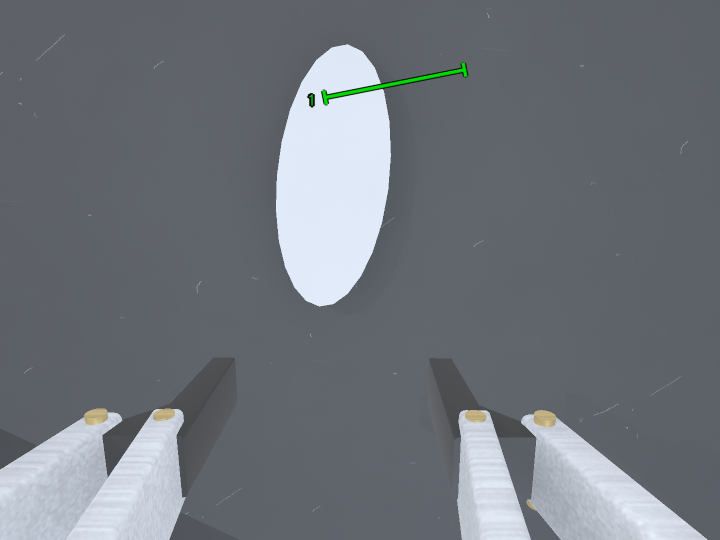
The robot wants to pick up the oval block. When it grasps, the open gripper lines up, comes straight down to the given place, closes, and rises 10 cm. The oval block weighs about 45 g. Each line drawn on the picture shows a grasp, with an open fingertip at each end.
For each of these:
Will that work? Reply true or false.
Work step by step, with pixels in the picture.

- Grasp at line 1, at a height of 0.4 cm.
Open fingertips: [325, 97] and [464, 69]
Way in: a finger hits the oval block at [325, 114].
Answer: false
